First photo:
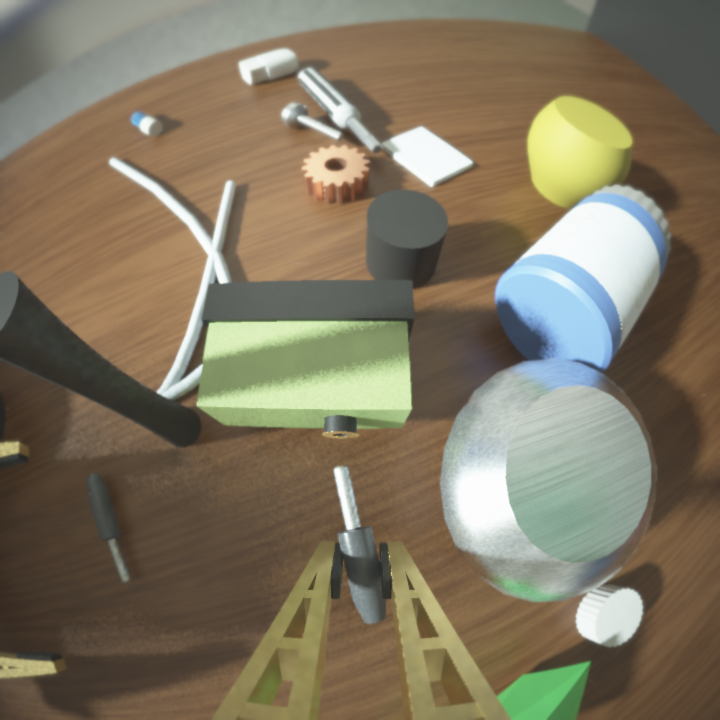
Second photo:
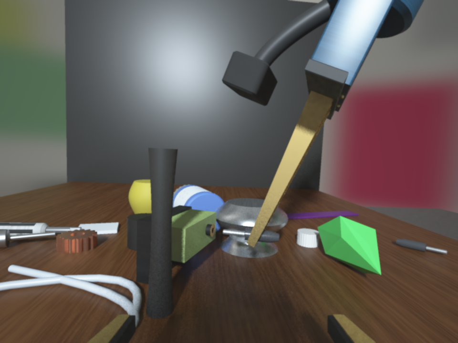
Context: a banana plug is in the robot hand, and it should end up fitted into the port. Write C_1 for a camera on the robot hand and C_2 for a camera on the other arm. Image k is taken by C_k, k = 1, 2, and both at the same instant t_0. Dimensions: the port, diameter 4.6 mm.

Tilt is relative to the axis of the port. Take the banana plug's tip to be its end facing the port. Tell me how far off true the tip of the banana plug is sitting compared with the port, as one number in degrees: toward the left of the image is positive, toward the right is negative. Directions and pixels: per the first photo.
12°
